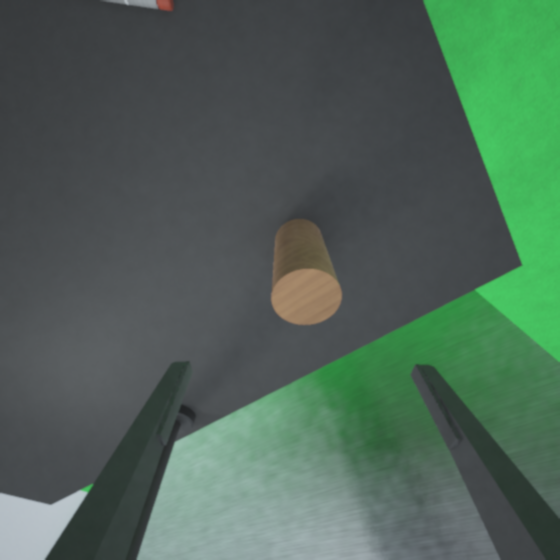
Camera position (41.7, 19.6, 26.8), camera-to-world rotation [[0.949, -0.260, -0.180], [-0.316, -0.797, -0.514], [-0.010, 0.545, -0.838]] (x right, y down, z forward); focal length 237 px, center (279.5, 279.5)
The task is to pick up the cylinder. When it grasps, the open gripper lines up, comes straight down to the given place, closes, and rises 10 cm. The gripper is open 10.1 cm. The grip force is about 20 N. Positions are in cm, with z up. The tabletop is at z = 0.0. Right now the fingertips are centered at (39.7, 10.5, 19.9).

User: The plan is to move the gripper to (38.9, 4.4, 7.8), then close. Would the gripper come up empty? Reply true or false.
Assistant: true

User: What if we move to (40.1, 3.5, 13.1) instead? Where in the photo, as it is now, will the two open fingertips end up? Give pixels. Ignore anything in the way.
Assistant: (264, 347) and (383, 349)

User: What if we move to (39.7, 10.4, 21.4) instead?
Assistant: (181, 399) and (429, 403)

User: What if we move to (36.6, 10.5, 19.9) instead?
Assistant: (136, 378) and (346, 380)

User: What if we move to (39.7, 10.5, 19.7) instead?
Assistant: (192, 363) and (410, 366)
